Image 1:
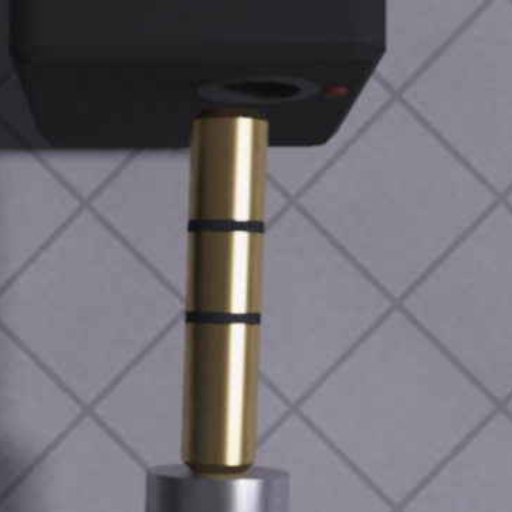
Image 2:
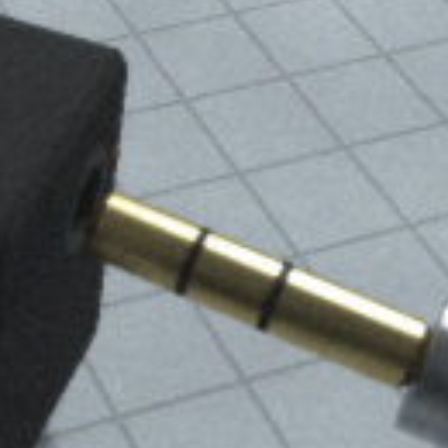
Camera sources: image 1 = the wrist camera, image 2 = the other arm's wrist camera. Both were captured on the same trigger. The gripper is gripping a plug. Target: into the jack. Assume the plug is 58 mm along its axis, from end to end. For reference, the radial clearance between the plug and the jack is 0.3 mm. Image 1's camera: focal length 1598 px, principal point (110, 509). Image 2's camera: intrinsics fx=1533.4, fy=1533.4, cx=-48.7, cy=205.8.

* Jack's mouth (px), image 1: (258, 90)
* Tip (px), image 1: (229, 110)
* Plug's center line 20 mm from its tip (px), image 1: (221, 353)
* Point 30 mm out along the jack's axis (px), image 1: (257, 453)
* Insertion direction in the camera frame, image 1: [0.00, -1.00, -0.04]
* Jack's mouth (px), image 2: (86, 200)
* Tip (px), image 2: (94, 219)
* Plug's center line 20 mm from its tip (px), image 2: (308, 311)
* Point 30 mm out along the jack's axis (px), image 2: (419, 309)
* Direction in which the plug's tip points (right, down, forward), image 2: [-0.89, -0.39, 0.26]
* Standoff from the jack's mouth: 2 mm
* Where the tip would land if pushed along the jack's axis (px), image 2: (76, 213)
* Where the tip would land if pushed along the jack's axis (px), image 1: (229, 89)
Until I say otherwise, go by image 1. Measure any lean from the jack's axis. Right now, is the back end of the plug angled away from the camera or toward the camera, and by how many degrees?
Away from the camera, 5 degrees
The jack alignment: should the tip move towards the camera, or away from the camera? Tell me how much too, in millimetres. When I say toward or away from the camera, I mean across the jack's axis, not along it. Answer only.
1 mm away
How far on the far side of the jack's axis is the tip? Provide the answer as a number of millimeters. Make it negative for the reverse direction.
-1
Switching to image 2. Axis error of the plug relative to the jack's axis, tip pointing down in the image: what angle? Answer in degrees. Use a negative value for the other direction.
-5
